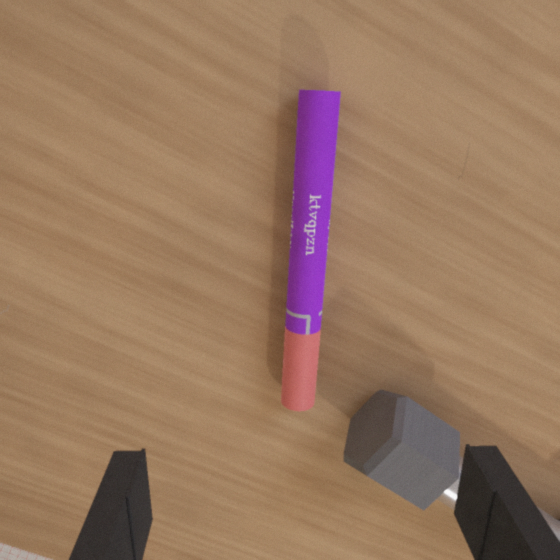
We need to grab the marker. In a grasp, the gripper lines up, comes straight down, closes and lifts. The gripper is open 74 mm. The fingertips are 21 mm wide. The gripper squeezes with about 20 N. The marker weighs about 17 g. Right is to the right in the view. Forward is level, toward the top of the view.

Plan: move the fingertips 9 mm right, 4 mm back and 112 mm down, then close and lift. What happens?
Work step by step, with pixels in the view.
Open fingertips: [223, 306] and [386, 305]
Their height above the table: 5 mm
Way in: clear.
The fingers overlap it by 11 mm from their tips.
Width at the pads: 16 mm
Once gripped, the pads press on it head-on.
Weight: about 17 g
Center of mass: [307, 264], 24 mm horizontally from the middle of where it's gripped
The pads can hold that.
Answer: It's held firmly, and lifts cleanly.

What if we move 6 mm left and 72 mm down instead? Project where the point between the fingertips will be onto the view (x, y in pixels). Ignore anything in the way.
[273, 340]

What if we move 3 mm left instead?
[294, 482]

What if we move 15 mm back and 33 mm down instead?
[296, 442]

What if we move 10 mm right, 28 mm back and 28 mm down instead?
[327, 485]

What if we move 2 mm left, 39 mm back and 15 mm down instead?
[292, 551]

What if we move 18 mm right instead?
[381, 480]
